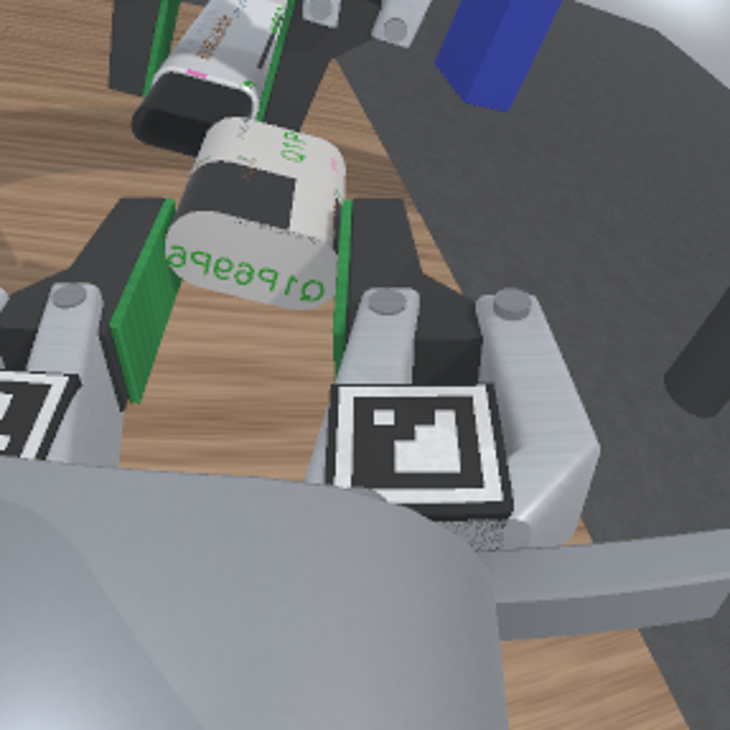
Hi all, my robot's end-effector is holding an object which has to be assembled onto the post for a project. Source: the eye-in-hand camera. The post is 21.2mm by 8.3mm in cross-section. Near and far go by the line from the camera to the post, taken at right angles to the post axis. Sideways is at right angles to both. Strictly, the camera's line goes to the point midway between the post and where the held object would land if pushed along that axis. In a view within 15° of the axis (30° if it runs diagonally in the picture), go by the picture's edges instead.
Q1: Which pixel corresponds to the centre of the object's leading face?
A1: (273, 160)
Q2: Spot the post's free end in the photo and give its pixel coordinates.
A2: (184, 134)
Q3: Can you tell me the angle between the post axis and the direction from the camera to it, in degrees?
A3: 29°
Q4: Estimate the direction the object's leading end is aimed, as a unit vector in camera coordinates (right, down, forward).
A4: [-0.02, -0.50, 0.87]
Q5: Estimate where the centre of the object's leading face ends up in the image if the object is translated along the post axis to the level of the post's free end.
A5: (274, 159)
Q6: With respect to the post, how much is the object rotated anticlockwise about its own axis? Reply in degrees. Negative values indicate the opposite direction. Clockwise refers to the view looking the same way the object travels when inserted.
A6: 0
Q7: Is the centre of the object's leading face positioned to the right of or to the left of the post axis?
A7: Right
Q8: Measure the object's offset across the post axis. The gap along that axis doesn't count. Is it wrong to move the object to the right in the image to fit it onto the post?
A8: Yes
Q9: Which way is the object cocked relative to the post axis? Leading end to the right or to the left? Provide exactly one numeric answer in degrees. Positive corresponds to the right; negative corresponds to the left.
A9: -1
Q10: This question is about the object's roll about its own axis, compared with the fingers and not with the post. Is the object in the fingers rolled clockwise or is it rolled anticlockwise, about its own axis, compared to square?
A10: Clockwise
